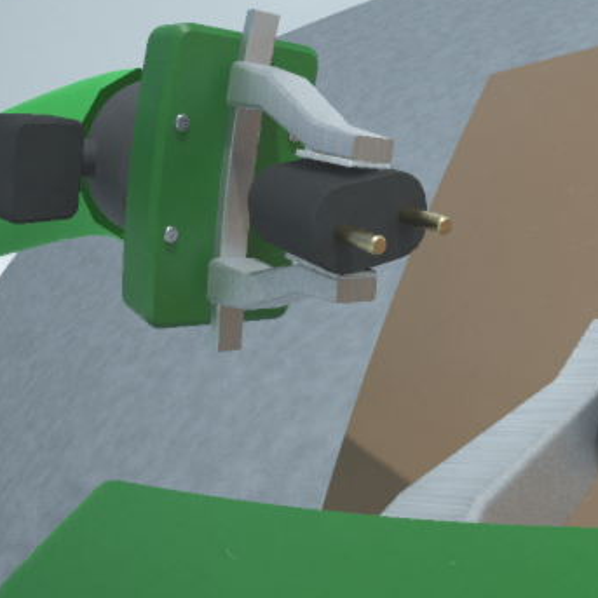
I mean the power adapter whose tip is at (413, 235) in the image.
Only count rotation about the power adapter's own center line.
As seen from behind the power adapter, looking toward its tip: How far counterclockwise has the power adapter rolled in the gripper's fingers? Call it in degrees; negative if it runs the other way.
-15
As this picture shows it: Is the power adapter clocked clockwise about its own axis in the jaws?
No
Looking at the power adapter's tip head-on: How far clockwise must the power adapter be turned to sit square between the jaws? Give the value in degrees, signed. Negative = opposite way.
15
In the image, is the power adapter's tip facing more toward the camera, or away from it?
Toward
